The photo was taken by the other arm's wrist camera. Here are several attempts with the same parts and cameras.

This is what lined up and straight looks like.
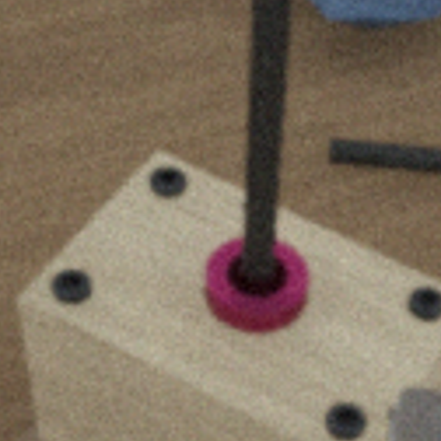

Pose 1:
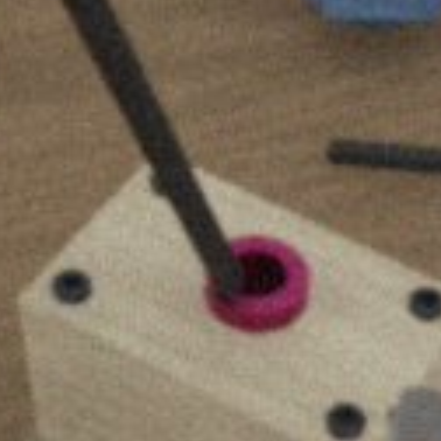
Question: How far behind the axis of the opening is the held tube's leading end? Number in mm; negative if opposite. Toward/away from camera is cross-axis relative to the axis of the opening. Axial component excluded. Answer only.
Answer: -3
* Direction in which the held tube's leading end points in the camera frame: [0.17, 0.43, 0.89]

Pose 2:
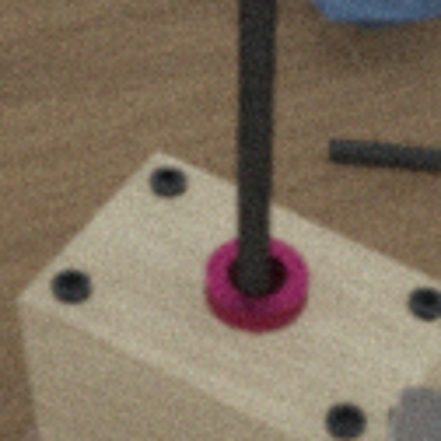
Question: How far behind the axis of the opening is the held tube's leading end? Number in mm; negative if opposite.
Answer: -2
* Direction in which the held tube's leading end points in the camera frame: [-0.10, 0.60, 0.79]
